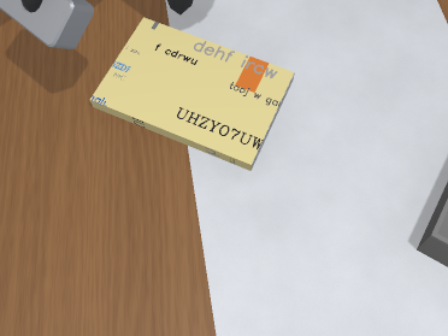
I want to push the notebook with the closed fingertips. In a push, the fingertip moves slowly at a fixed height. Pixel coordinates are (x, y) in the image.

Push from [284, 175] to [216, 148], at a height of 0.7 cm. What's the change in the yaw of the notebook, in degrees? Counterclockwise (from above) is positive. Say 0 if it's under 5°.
-14
